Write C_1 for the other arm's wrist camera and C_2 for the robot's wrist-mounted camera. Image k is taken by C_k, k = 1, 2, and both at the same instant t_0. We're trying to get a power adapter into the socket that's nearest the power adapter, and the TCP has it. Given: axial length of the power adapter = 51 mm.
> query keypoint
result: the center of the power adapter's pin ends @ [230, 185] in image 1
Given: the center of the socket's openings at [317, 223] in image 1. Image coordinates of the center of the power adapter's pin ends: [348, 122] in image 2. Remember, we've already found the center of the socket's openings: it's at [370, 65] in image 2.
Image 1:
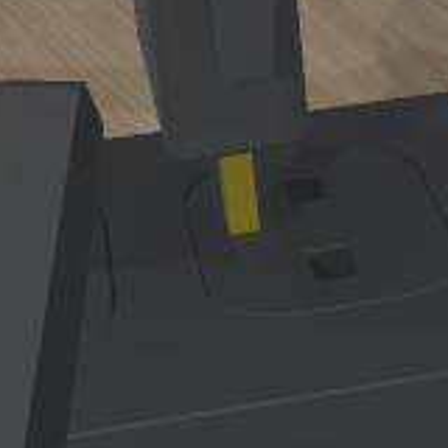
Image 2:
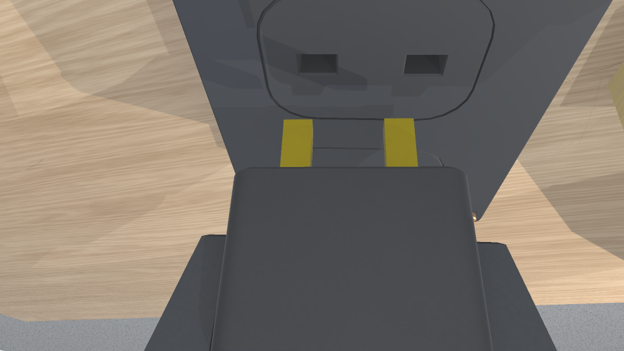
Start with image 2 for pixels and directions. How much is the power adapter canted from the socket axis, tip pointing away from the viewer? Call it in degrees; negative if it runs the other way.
-1

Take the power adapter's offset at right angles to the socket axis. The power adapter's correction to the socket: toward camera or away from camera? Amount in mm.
Toward camera, 11.6 mm.

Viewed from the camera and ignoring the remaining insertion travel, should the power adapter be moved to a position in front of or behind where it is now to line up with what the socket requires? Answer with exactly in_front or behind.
in_front

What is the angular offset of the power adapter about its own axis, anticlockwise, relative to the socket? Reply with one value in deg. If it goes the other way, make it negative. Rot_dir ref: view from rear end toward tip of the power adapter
1

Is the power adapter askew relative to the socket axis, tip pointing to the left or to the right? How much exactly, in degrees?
Left, 1°

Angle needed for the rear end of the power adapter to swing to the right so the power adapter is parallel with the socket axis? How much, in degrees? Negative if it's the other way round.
-1
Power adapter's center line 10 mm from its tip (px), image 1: [223, 124]
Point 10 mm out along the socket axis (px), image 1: [313, 162]
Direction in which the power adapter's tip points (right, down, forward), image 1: [0.08, 0.94, 0.33]
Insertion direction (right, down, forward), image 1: [0.06, 0.95, 0.31]
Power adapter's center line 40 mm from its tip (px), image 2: [348, 302]
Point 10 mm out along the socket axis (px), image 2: [370, 102]
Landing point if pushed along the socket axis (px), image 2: [348, 102]
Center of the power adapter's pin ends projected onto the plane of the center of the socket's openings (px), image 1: [233, 221]

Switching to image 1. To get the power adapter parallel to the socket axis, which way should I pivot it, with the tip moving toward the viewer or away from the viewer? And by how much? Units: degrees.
Toward, 1°

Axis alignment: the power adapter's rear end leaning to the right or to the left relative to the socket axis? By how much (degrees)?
Left, 1°
